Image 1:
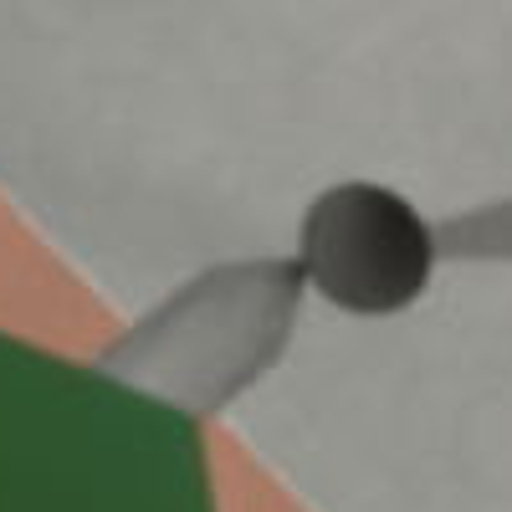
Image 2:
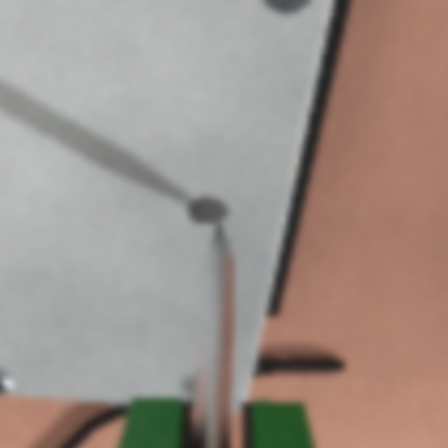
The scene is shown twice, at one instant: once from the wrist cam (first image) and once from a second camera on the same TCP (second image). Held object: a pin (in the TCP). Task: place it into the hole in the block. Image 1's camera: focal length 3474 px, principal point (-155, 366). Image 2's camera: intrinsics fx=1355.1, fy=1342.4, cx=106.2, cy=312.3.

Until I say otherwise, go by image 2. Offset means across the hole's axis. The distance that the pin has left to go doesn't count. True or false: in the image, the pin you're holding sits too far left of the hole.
False
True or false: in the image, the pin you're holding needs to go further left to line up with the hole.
True
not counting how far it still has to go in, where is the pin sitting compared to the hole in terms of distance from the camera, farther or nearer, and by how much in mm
farther, 1.5 mm
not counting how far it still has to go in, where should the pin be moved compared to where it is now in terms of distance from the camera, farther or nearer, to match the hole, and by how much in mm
nearer, 1.5 mm
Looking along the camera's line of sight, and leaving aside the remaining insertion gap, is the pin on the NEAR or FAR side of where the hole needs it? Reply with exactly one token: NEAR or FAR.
FAR
